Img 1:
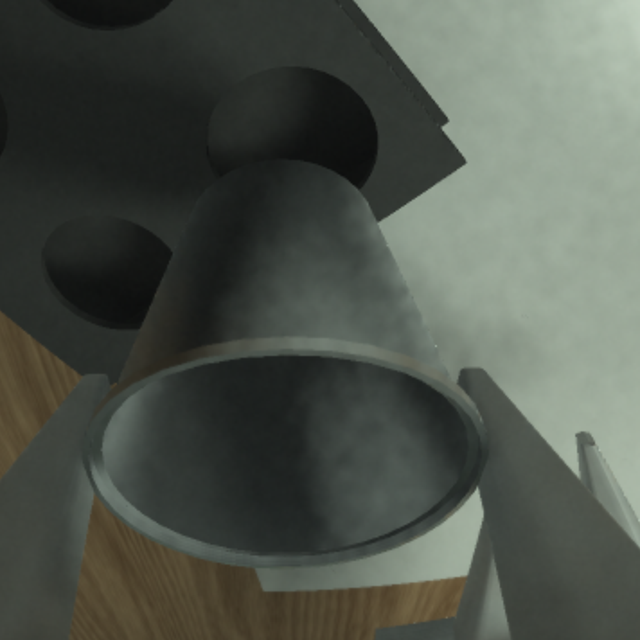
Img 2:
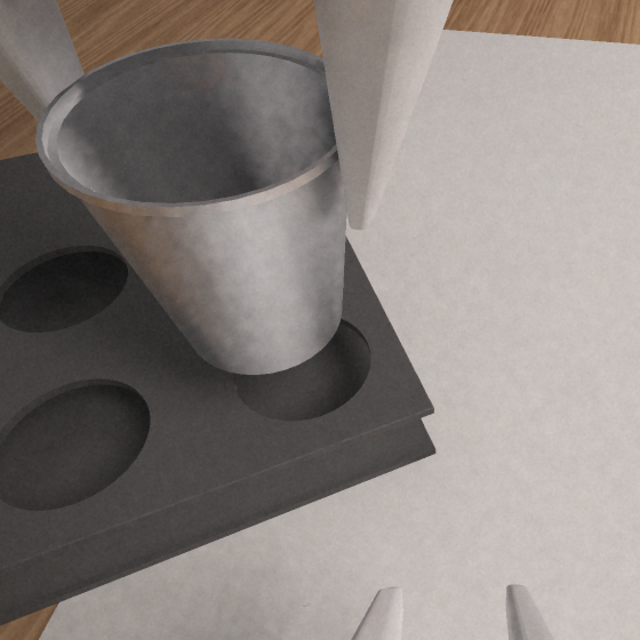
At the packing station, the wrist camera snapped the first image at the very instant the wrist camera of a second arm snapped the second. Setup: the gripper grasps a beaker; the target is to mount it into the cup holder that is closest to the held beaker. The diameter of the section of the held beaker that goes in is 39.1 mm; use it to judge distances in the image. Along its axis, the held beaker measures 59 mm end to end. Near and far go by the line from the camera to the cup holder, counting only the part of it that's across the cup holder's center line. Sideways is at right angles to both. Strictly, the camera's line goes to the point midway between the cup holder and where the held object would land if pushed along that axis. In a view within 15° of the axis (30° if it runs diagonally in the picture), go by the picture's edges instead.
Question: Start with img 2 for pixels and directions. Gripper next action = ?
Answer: Move the beaker 5.4 mm right and 4.1 mm away from the camera. Then slide it straight in.
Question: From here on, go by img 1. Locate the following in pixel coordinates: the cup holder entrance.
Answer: (291, 147)
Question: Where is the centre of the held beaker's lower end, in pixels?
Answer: (281, 241)
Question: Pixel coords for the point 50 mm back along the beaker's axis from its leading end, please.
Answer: (285, 438)
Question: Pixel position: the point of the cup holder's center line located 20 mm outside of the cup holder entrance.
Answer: (290, 192)
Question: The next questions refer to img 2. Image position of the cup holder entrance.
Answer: (302, 363)
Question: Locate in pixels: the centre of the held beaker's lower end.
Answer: (266, 313)
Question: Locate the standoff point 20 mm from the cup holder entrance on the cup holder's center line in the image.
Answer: (289, 319)
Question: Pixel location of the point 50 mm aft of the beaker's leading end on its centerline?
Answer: (216, 148)
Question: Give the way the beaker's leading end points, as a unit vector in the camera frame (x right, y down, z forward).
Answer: [-0.04, 0.64, 0.77]
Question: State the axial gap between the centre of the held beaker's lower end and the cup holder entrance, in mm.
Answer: 28.6 mm
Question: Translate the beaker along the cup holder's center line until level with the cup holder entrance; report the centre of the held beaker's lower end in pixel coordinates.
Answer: (288, 378)
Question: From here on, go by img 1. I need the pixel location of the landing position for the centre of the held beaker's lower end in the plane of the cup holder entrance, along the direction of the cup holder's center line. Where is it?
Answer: (284, 171)
